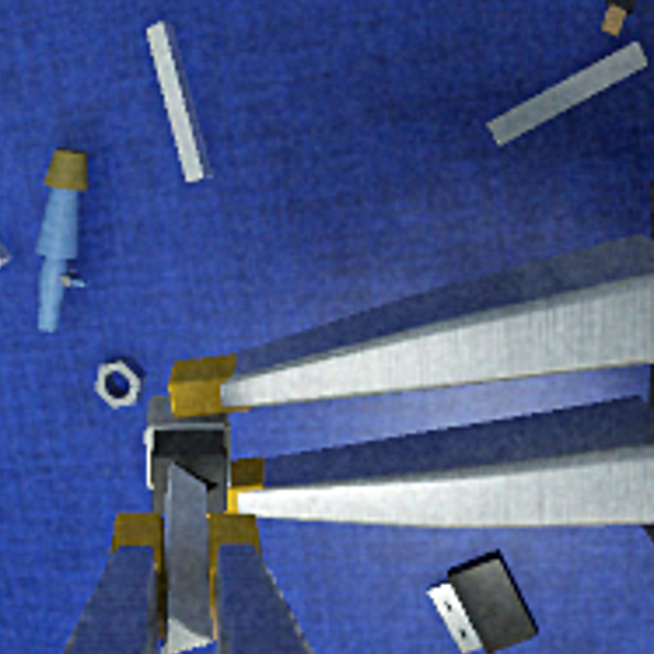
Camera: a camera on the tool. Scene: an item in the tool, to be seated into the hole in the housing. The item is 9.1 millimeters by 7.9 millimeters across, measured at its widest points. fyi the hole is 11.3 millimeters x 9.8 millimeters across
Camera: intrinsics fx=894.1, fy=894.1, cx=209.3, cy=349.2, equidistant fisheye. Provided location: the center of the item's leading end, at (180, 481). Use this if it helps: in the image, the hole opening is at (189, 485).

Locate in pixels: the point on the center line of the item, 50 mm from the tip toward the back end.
(181, 623)
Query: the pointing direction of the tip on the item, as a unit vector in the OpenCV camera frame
[-0.03, -0.34, 0.94]
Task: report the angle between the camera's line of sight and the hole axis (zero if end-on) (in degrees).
29°
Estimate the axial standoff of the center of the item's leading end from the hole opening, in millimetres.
3.3 mm
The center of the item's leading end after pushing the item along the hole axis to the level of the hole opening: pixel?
(180, 474)
